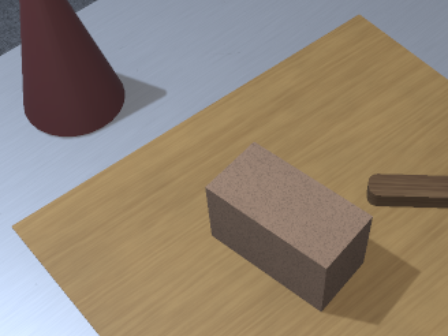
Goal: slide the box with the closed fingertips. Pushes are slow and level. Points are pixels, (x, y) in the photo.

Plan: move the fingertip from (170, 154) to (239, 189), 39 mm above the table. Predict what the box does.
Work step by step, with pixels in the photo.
In the photo, it goes mostly right.
The center of mass is at (287, 226). Projected to the push's height, it's at (287, 214).
The push's line passes through the center of mass.
Pushing right, through the center of mass, slides it with almost no turn.
Answer: It slides along with almost no turn.
